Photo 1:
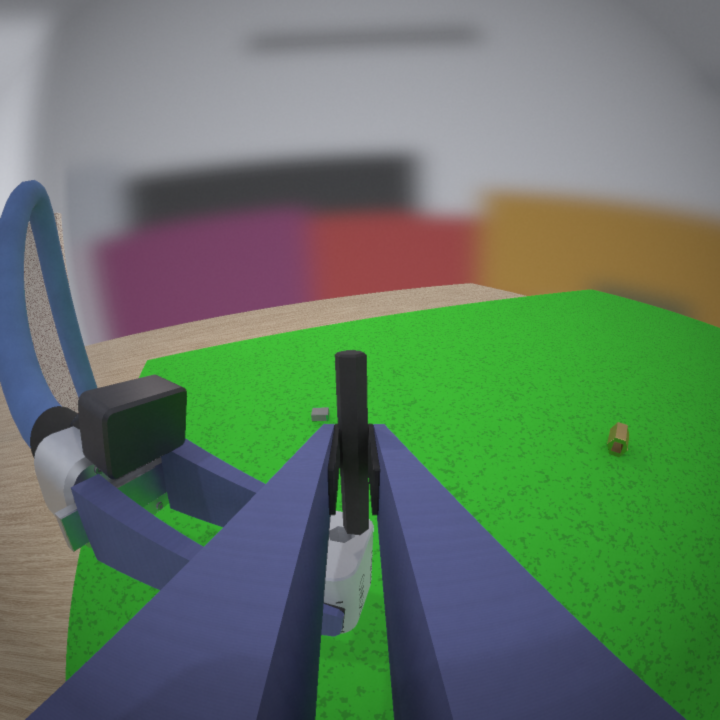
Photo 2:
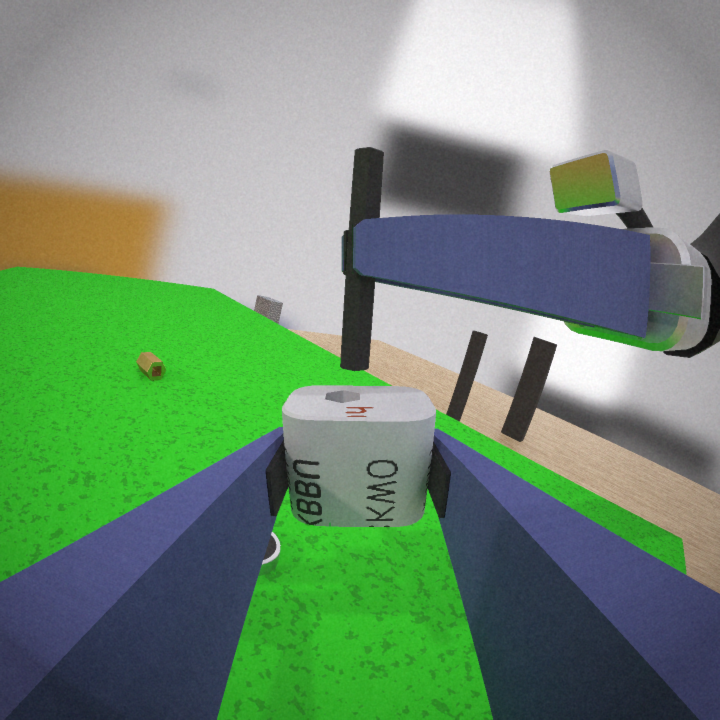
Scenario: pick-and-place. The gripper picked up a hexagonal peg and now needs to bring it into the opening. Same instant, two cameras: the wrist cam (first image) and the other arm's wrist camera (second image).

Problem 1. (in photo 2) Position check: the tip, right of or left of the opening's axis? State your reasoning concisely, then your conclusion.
Tip at (354, 367), opening at (342, 396)
Gap along the axis ≈ 6.2 mm
Pushed straight in, it lands at (353, 389)
Its miss has a component of 11.2 px right
Scale that way ≈ 3.73 px/mm
Offset = 11.2 / 3.73 = 3.0 mm
Answer: right
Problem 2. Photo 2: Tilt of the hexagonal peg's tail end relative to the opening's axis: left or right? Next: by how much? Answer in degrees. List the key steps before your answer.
Tip at (354, 367)
50 mm back along its center line: (366, 183)
If it were straight, that would be at (356, 183)
The difference has a component of 10.3 px right
At about 3.79 px/mm, that's 10.3 / 3.79 = 2.7 mm
Its tail end leans asin(2.7 / 50) = 3° that way, so its tip points left
Answer: 3° right
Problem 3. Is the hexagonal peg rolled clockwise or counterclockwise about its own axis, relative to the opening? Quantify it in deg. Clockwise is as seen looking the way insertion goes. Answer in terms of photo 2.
3° counterclockwise
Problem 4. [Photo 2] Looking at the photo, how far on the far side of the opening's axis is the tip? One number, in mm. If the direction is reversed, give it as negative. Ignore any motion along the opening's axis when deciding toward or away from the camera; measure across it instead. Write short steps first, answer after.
Photo 2: tip at (354, 367), opening at (342, 396)
Photo 1: tip at (356, 528), opening at (341, 534)
Let g be the gap along the axis, d the offset away from photo 2's camera, and s the offset to the right in photo 2
s ≈ 3.0 mm
In photo 2 it looks 7.8 mm out along the axis: 0.95 g + 0.33 d - 0.01 s = 7.8
In photo 1 it looks 5.0 mm across the axis (right is positive): 0.96 d - 0.27 s = 5.0
Solving: g = 6.1 mm, d = 6.1 mm
Answer: 6.1
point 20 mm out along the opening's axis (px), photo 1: (340, 487)
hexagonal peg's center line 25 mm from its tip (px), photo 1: (353, 466)
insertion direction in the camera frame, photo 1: [-0.01, 0.99, 0.15]
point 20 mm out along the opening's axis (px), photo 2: (342, 318)
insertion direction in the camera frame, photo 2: [-0.01, 0.98, 0.22]
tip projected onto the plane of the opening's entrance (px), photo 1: (356, 542)
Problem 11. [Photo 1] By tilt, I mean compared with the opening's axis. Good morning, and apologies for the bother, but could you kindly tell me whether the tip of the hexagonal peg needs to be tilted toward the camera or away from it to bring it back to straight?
Toward
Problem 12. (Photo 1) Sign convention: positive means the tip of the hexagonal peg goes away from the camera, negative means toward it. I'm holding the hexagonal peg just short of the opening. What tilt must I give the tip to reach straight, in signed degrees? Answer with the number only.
-3
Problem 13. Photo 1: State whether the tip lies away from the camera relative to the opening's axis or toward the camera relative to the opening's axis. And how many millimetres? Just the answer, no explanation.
4.4 mm toward
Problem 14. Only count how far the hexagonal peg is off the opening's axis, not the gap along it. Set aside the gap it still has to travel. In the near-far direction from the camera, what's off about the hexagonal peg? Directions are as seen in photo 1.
It's too near the camera.
